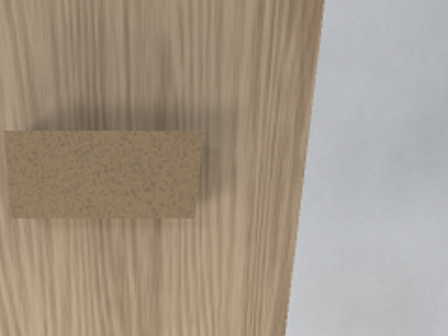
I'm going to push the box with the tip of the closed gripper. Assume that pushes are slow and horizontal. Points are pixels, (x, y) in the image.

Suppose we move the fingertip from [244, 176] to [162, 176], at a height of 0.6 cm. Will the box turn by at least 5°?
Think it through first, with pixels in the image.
In the image, it goes mostly left.
The center of mass is at [102, 175].
The push's line passes through the center of mass.
Pushing left, through the center of mass, slides it with almost no turn.
Answer: No
